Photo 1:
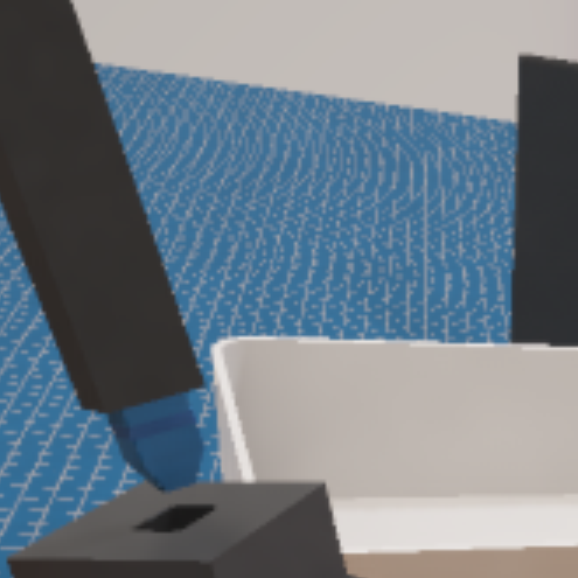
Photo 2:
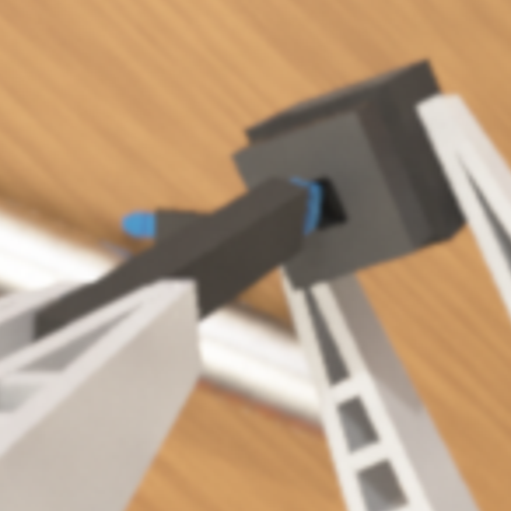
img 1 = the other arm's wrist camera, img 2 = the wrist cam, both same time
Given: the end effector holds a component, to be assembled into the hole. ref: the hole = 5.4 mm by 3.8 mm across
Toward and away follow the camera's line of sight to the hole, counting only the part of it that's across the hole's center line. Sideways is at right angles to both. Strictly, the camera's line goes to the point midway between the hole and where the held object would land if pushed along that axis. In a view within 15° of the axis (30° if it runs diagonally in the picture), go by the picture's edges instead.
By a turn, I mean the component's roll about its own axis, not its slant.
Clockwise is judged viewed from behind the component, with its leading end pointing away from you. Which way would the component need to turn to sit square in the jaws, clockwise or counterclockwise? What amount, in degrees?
Counterclockwise, 14°
